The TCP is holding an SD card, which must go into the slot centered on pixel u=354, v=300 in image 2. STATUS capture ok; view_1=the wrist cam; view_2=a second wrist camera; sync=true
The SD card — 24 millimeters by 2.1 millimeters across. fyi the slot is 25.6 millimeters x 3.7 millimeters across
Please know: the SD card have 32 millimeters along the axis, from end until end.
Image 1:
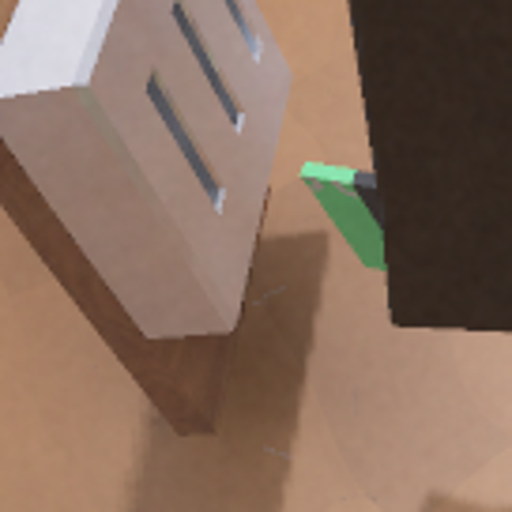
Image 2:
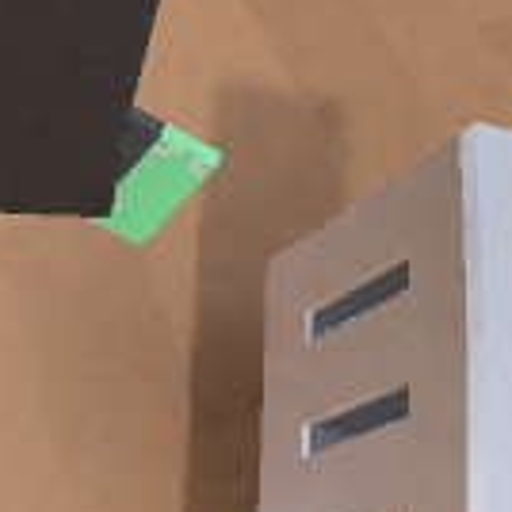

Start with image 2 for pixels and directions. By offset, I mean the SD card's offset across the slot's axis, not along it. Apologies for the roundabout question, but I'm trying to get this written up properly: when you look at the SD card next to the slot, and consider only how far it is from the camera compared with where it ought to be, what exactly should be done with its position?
Move it closer to the camera

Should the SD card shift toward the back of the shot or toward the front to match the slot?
Toward the front

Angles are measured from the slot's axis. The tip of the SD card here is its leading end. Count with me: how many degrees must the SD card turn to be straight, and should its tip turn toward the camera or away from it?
7.8 degrees, away from the camera.

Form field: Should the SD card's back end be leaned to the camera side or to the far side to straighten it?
The back end should be leaned 7.8° to the camera side.

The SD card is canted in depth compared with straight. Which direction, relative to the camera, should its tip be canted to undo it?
Away from the camera

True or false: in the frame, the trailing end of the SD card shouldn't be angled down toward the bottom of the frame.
False

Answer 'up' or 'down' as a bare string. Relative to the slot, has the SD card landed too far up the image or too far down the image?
up

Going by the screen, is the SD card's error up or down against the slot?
The error is up on the screen.
